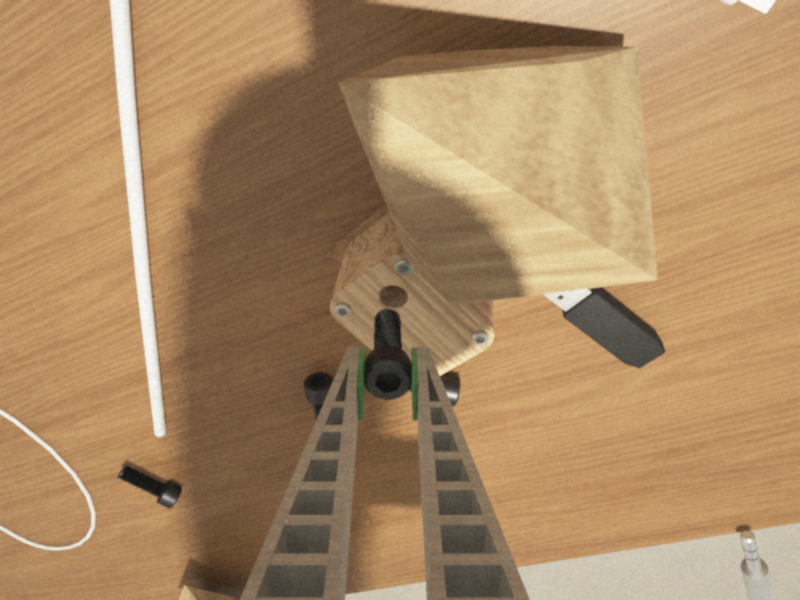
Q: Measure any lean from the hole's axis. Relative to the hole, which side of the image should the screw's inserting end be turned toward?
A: Right

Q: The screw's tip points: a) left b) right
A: a

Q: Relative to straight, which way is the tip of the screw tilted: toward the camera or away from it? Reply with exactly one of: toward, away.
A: away

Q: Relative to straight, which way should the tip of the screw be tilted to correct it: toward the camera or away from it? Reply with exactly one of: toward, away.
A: toward
